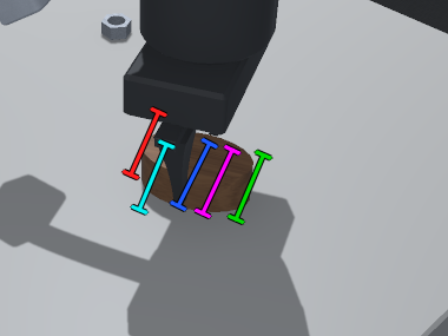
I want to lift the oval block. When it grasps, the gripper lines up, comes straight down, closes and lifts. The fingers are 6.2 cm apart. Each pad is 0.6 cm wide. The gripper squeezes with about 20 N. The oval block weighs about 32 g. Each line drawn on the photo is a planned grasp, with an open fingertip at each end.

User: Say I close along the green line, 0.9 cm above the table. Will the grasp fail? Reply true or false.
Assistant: true
